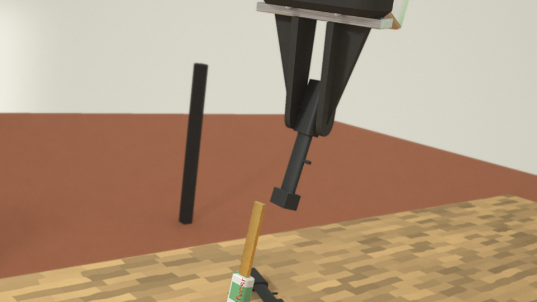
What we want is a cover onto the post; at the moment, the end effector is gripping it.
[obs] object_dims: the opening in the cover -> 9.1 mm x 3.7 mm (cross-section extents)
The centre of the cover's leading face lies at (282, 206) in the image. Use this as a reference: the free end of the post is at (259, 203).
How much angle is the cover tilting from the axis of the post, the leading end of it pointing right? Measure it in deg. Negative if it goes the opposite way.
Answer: -5

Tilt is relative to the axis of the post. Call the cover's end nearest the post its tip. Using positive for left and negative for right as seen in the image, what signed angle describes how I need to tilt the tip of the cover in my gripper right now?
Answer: -5°

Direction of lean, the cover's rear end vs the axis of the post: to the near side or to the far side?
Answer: Far side

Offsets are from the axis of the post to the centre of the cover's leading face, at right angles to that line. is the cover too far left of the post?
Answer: no

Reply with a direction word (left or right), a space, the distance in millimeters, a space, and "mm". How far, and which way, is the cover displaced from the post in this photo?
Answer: right 15.8 mm

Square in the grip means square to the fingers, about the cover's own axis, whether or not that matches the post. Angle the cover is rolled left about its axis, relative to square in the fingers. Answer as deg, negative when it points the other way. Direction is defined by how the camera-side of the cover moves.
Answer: 27

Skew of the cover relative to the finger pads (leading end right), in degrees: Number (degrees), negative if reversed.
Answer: -3

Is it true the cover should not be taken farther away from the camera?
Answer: No

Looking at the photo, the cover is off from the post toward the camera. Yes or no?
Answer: Yes
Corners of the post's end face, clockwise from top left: (253, 201), (257, 201), (266, 204), (262, 204)
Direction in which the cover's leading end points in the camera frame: [-0.30, 0.95, 0.03]
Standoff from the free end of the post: 0.0038 m
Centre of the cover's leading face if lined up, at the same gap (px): (261, 197)
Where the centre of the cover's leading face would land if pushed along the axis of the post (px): (281, 211)
